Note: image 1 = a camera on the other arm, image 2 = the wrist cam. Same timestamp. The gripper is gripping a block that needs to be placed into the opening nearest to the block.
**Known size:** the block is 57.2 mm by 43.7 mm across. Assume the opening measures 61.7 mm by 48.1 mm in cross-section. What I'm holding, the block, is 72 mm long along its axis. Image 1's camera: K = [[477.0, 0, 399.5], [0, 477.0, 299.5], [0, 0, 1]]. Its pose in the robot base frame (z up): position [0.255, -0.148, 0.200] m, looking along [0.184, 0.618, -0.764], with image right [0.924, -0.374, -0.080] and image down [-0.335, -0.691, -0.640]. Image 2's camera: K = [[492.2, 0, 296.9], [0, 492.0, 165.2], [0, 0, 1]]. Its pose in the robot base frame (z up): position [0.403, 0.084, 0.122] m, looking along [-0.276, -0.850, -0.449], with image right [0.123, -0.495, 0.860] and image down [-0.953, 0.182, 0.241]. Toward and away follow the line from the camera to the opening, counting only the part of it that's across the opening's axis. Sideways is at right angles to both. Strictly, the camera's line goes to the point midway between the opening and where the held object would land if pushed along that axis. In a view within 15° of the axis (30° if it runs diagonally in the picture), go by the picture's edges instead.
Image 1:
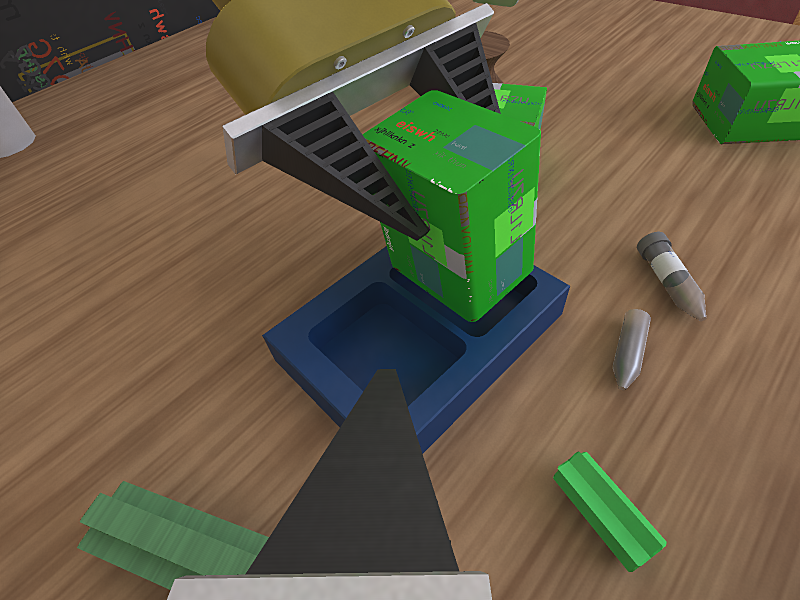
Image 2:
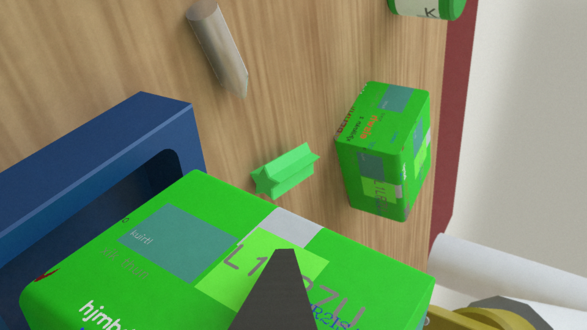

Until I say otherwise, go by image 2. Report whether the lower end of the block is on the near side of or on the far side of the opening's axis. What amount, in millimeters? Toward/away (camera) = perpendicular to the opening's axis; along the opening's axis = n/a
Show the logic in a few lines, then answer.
Image 2: leading end at (135, 277), opening at (119, 265)
Image 1: leading end at (460, 266), opening at (461, 277)
Let g be the gap along the axis, d the offset away from image 2's camera, and s the offset downward in image 2
s ≈ 1.0 mm
In image 2 it looks 5.5 mm out along the axis: 0.75 g + 0.66 d = 5.5
In image 1 it looks 5.6 mm out along the axis: 0.68 g - 0.72 d + 0.15 s = 5.6
Solving: g = 7.6 mm, d = -0.4 mm
=> Near side, 0.4 mm

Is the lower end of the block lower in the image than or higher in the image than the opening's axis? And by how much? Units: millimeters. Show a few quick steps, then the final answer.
Leading end at (135, 277), opening at (119, 265)
Gap along the axis ≈ 7.7 mm
Pushed straight in, it lands at (116, 268)
Its miss has a component of 3.6 px toward the bottom of the picture
Scale that way ≈ 3.73 px/mm
Offset = 3.6 / 3.73 = 1.0 mm
=> Lower, 1.0 mm

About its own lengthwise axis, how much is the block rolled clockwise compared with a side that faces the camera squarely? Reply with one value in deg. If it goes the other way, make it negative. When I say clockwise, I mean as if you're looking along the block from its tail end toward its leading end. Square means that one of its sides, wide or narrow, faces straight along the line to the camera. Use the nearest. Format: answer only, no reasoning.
+27

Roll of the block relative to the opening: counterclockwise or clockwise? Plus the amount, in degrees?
Clockwise, 2°

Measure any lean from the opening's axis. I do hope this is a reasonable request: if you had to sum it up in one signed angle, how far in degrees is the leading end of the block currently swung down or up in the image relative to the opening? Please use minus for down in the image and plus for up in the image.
+5°
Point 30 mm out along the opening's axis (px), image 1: (462, 232)
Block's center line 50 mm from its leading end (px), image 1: (450, 183)
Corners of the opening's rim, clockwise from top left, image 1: (384, 273), (448, 226), (542, 281), (477, 341)
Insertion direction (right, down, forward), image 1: [0.08, 0.64, 0.76]
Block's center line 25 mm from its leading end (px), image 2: (204, 320)
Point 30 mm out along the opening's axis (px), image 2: (200, 304)
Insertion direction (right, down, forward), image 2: [-0.86, -0.24, 0.45]
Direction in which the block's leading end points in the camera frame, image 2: [-0.83, -0.34, 0.44]
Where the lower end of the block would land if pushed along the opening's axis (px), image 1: (459, 276)

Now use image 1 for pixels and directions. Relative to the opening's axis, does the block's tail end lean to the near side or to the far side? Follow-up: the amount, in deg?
Near side, 2°
